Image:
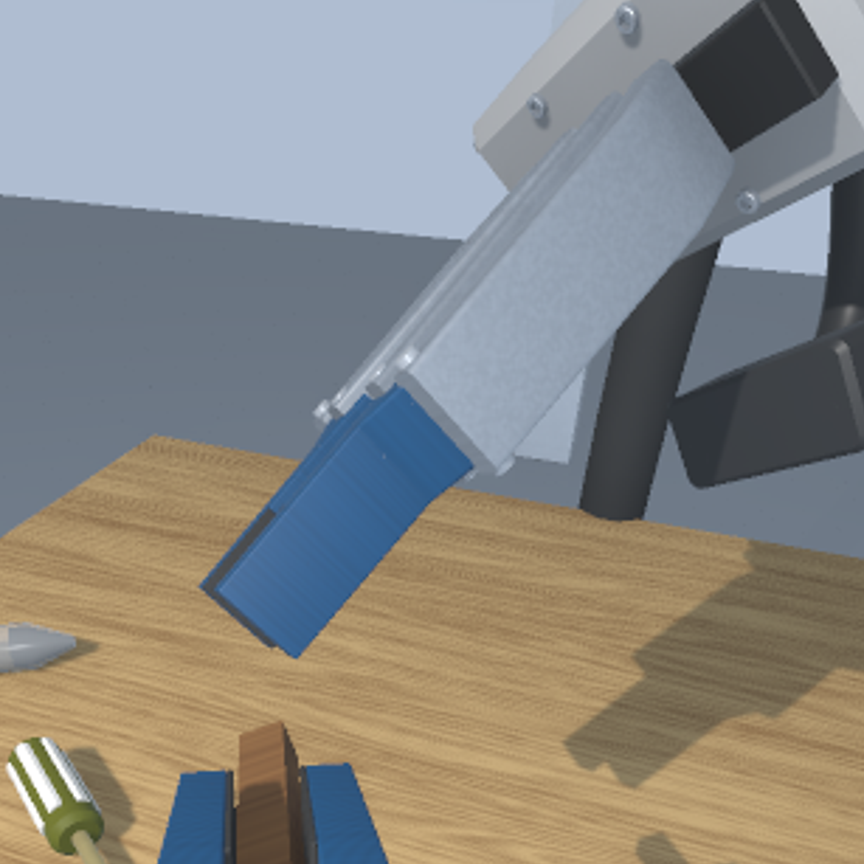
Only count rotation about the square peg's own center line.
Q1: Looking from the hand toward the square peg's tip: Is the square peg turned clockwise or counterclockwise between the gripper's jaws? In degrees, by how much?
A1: Counterclockwise, 18°
